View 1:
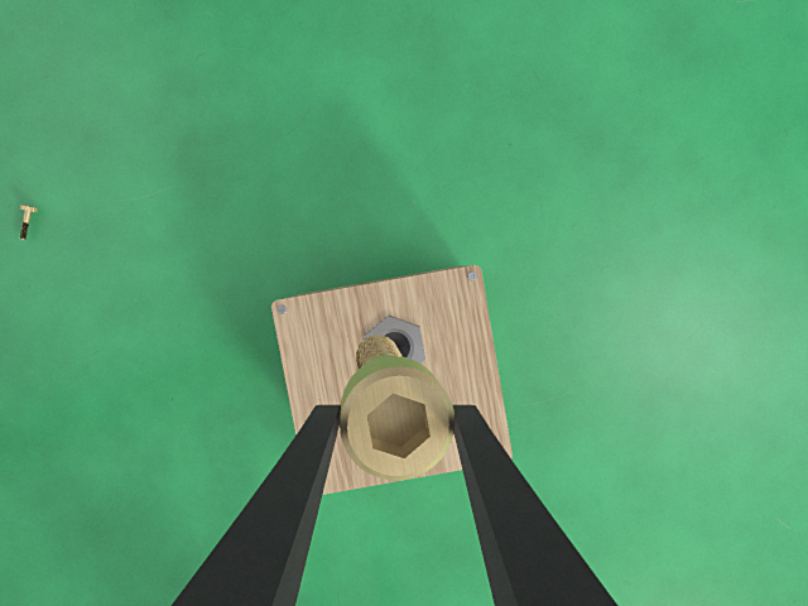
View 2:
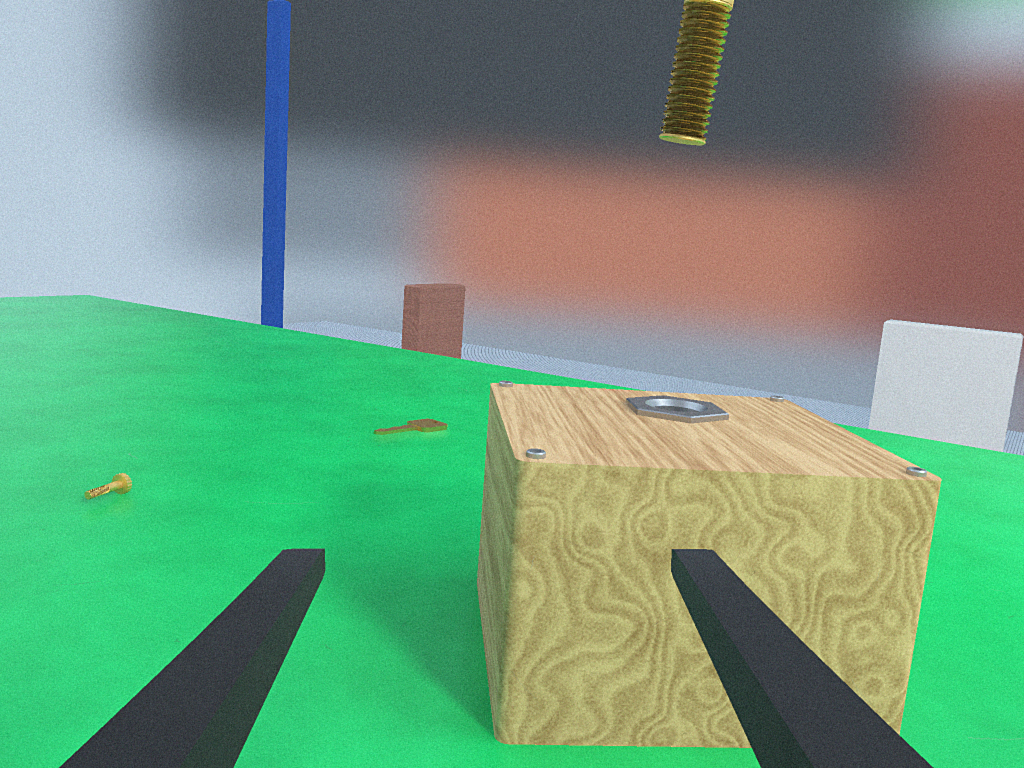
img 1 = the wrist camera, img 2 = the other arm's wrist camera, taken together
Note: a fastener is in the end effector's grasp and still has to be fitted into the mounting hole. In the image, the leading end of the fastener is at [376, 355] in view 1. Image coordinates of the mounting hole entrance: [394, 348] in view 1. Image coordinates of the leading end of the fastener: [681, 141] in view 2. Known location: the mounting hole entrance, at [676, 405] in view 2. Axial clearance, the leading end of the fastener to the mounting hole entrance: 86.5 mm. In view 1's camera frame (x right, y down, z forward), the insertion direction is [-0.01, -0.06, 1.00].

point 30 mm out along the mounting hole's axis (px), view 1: [394, 357]
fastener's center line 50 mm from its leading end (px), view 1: [386, 386]
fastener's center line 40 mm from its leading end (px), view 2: [706, 14]
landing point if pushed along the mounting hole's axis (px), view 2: [655, 398]
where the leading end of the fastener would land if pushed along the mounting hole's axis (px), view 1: [382, 329]
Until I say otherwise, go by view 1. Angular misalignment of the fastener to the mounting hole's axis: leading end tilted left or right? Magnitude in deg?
left, 5°
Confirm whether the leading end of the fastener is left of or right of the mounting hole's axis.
left
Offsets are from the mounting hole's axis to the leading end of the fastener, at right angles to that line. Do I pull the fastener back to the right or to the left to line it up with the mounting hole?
right
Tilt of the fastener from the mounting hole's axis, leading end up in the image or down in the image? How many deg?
up, 1°
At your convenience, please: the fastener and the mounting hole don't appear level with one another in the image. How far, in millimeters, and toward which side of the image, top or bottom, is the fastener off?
Toward the top, 10.1 mm
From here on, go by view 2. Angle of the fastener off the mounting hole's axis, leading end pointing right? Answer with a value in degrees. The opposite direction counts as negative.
-5
